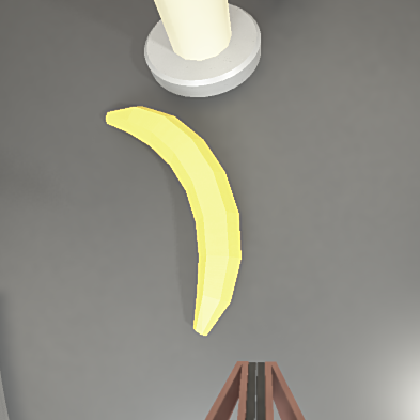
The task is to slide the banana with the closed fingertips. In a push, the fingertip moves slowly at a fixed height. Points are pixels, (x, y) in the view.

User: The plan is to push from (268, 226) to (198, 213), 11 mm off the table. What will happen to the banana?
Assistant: It slides, and turns clockwise by about 15° (seen from above).

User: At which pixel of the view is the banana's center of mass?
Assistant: (190, 189)

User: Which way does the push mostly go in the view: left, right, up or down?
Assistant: left
